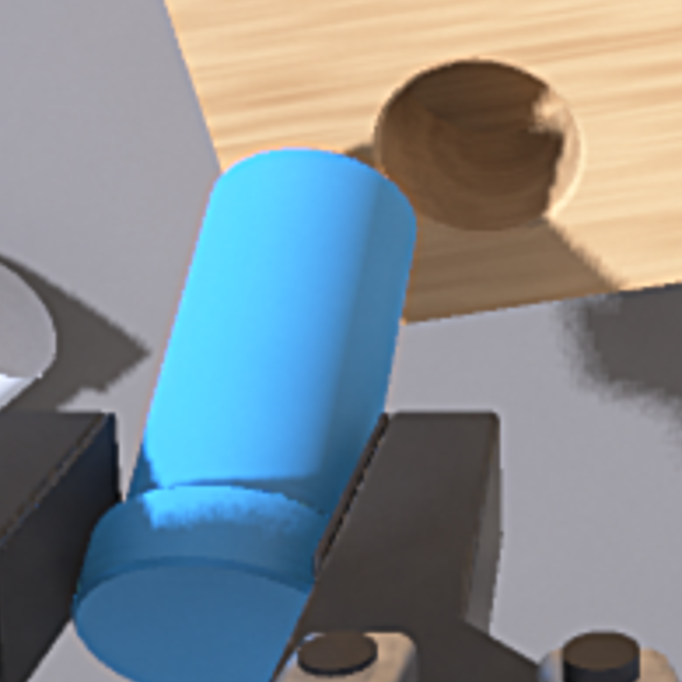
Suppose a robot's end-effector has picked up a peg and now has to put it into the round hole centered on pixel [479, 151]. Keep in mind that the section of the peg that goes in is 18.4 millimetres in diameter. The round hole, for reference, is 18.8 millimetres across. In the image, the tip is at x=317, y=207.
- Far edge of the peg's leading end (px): x=310, y=260
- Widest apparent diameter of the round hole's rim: 202 px
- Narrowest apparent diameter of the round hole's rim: 169 px
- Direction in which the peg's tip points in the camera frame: [0.02, -0.71, 0.70]
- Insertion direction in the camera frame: [-0.05, -0.50, 0.86]
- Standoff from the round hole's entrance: 7.4 mm
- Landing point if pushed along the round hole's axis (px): x=327, y=163
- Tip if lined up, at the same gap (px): x=474, y=194
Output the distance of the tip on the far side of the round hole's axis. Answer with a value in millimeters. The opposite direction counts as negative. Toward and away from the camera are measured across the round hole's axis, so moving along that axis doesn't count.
4.1
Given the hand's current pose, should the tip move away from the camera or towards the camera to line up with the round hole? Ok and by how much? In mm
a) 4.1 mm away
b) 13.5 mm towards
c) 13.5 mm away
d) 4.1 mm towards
d
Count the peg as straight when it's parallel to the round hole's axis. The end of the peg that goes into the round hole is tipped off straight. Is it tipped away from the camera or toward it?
toward
